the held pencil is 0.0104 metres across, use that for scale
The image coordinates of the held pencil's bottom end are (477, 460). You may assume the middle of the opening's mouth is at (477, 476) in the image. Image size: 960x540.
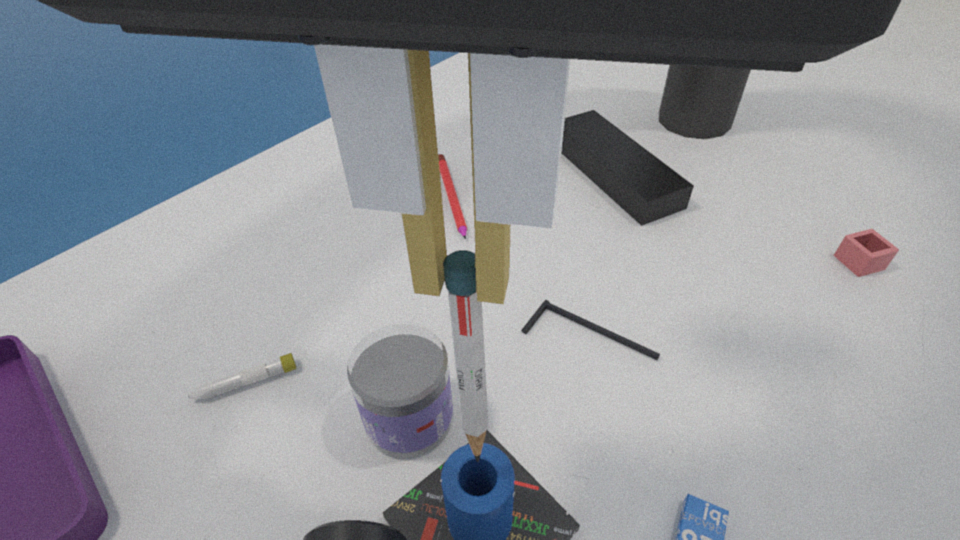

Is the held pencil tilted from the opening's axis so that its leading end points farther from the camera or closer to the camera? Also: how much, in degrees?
Closer, 7 degrees
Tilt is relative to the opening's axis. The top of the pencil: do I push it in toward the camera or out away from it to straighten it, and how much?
In toward the camera, 7 degrees
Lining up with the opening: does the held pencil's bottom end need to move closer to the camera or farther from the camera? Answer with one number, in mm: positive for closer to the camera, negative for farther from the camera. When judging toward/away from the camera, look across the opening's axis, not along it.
1.2
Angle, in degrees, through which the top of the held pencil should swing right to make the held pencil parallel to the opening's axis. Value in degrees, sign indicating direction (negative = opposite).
1
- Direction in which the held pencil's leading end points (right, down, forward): [0.04, 0.79, 0.62]
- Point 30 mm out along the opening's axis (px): (475, 438)
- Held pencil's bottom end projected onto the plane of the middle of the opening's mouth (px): (478, 473)
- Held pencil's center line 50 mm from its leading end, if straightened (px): (474, 387)
